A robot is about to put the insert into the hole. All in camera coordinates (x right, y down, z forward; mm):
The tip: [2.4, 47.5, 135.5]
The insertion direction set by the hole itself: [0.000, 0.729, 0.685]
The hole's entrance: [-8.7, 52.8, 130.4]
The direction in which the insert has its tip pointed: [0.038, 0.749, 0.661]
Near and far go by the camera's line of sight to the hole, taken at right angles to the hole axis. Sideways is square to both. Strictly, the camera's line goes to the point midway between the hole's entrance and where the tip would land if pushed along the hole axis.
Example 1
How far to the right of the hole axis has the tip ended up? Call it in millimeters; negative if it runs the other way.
11.4
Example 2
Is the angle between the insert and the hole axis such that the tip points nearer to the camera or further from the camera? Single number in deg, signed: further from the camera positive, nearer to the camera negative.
-1.9
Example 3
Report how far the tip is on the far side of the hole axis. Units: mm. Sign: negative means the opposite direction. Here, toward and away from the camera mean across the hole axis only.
6.7
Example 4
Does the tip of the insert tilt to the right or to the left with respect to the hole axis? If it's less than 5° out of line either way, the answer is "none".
none
